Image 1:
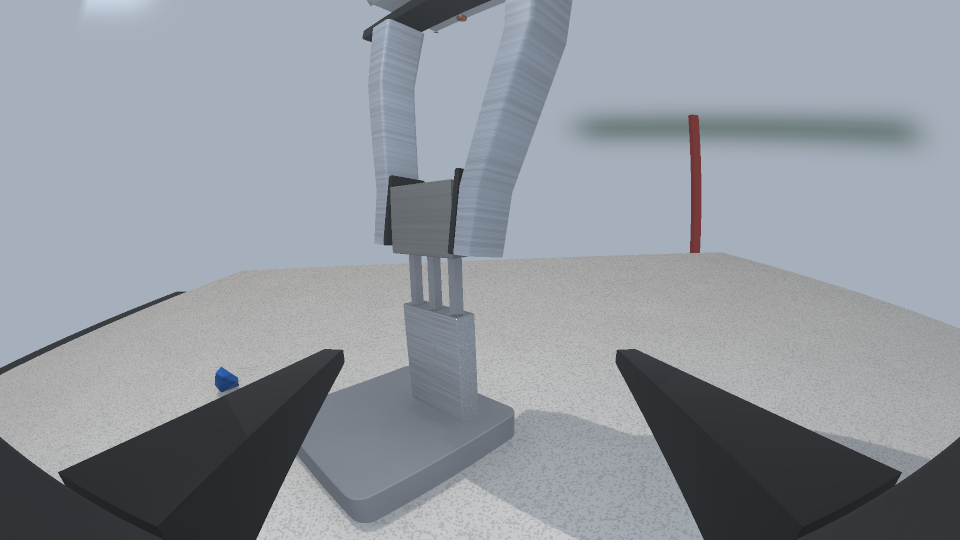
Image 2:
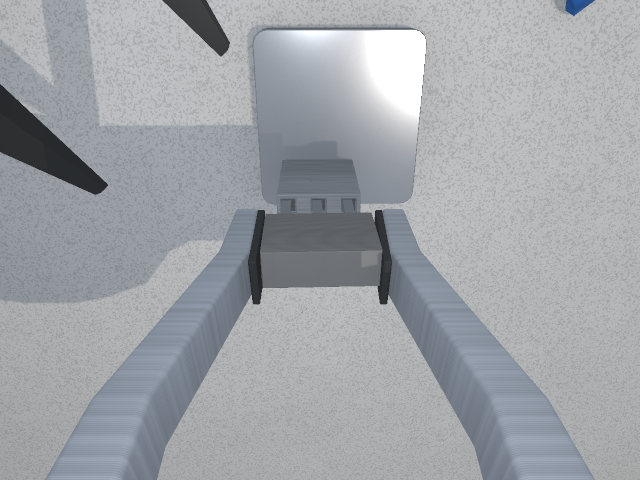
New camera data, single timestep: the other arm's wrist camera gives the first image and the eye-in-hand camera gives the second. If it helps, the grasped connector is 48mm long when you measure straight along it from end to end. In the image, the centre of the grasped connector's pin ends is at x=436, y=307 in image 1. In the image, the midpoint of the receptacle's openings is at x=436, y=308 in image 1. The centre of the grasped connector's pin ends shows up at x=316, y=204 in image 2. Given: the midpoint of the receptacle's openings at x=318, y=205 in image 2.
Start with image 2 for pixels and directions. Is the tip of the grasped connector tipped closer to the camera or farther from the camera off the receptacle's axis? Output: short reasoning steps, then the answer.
If it were straight, the grasped connector would be seen about 23° from end-on
It's seen about 25° from end-on
Its tail end leans 25 - 23 = 2° farther from the camera, so its tip points closer to the camera
Answer: Closer
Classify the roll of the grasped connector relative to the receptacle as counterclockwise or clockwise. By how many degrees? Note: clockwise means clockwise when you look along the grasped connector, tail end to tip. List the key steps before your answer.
Across its tip, its midline runs from x=281, y=204 to x=351, y=203
Matched to the receptacle, that would run from x=281, y=204 to x=351, y=203
So it's rolled about 0°
Answer: 0°
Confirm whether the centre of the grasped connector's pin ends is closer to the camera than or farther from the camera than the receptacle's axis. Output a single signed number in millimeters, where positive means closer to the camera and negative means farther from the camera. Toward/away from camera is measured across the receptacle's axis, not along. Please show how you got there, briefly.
Image 2: tip at x=316, y=204, receptacle at x=318, y=205
Image 1: tip at x=436, y=307, receptacle at x=436, y=308
Let g be the gap along the axis, d the offset away from image 2's camera, and s the offset to the right in image 2
s ≈ -0.7 mm
In image 2 it looks -0.7 mm out along the axis: 0.4 g + 0.92 d = -0.7
In image 1 it looks 0.1 mm out along the axis: 0.96 g + 0.18 d + 0.21 s = 0.1
Solving: g = 0.4 mm, d = -1.0 mm
Answer: +1.0
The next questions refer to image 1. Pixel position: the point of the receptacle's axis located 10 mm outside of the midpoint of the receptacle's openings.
x=435, y=283
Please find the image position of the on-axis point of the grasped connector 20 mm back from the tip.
x=433, y=257
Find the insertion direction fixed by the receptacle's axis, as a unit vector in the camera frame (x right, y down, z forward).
[0.04, 0.98, 0.19]
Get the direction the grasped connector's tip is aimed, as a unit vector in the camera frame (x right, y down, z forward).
[0.03, 0.99, 0.15]
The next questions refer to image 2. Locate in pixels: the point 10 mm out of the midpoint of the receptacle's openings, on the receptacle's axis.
x=319, y=216
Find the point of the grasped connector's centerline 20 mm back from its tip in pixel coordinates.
x=318, y=227
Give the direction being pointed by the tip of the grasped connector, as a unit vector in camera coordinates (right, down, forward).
[-0.04, -0.49, 0.87]
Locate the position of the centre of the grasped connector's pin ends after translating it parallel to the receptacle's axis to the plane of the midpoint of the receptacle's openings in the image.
x=316, y=203
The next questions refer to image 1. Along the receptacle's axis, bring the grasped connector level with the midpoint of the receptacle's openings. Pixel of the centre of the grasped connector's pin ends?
x=436, y=309
